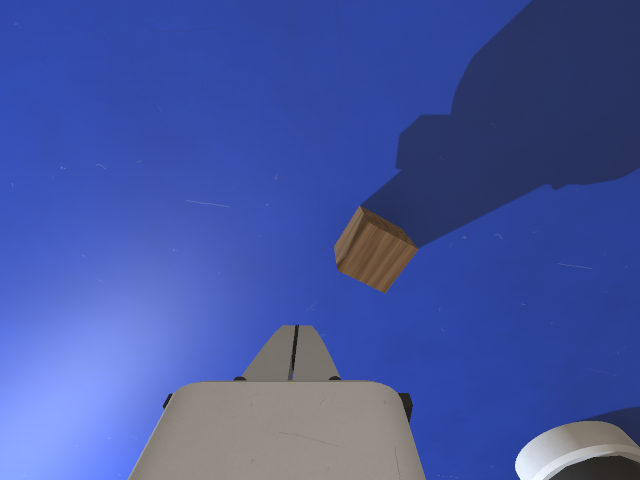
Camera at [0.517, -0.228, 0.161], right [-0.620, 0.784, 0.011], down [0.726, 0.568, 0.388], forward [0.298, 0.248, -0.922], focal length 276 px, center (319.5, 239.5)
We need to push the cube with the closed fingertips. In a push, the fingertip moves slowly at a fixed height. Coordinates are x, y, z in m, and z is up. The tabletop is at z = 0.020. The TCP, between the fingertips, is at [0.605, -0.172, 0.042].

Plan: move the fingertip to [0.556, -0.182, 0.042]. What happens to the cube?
It slides, and turns clockwise by about 25° (seen from above).
